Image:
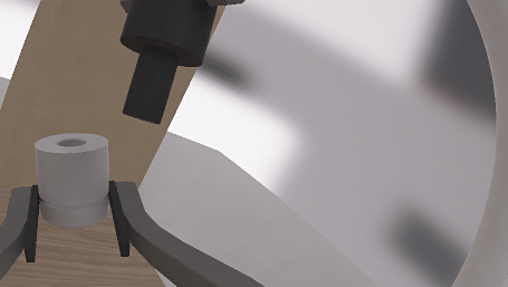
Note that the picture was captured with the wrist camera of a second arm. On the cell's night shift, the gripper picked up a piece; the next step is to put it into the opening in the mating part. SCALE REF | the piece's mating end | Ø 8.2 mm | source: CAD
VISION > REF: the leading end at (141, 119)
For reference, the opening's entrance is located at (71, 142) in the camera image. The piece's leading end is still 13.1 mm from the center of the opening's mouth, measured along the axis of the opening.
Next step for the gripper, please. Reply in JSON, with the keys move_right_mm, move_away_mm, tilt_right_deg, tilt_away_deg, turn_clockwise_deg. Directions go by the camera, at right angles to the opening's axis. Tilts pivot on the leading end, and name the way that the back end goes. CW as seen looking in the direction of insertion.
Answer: {"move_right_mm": -17.0, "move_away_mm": 30.4, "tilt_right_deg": -17, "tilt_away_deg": -12, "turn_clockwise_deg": 0}
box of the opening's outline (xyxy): [56, 138, 86, 146]
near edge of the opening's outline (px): (70, 146)
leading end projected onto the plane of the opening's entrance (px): (139, 178)
